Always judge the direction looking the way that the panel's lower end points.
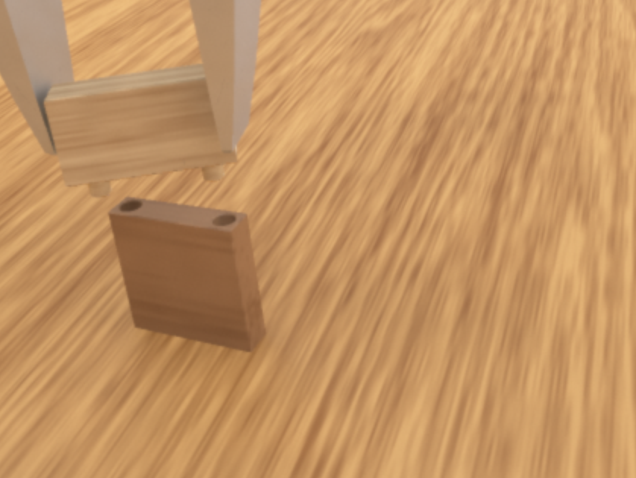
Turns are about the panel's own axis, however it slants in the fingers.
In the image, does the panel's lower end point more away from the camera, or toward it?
away
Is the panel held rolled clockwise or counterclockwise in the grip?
counterclockwise
